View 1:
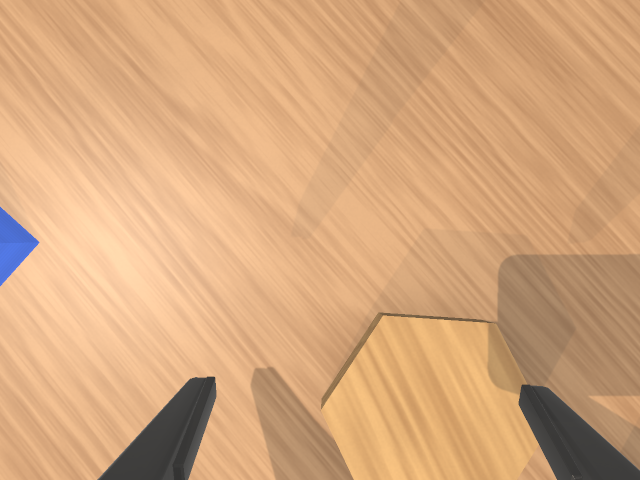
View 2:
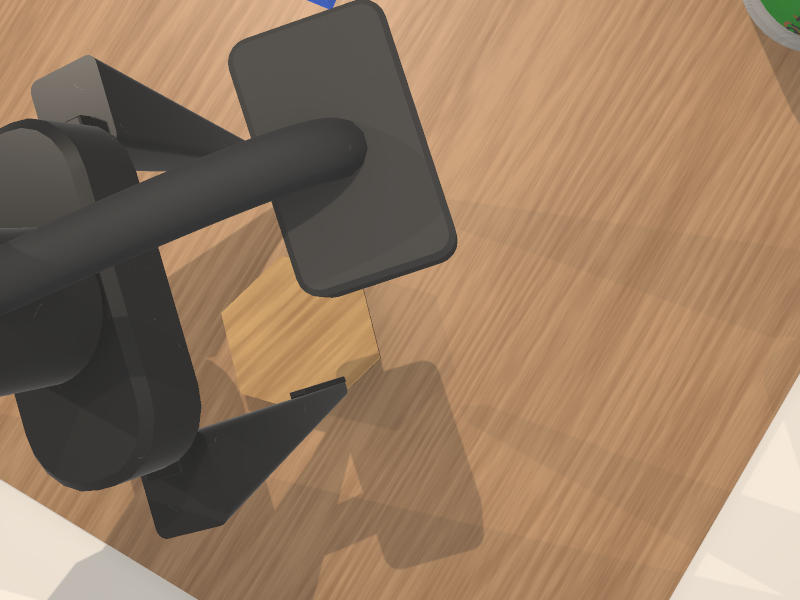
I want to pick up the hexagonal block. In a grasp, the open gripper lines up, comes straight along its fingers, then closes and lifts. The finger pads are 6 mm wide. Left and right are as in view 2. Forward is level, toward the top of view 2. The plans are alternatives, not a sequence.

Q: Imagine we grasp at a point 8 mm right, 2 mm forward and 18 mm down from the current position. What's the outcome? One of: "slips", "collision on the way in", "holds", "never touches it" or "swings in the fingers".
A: collision on the way in

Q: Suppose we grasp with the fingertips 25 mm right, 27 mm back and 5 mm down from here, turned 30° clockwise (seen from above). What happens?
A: The fingers miss it, and close on air.

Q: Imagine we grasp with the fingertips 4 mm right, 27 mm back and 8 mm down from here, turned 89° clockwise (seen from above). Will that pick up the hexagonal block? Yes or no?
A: No

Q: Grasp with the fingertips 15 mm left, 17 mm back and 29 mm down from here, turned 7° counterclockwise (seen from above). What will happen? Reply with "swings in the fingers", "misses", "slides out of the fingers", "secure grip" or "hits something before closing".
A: hits something before closing

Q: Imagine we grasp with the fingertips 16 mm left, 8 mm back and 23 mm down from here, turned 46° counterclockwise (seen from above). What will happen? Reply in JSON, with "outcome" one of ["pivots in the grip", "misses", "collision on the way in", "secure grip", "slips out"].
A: {"outcome": "collision on the way in"}

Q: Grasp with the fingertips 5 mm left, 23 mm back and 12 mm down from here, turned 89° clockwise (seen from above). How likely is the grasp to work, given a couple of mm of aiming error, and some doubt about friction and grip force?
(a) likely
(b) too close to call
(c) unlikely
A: b

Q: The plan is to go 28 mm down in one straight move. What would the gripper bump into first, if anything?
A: The hexagonal block
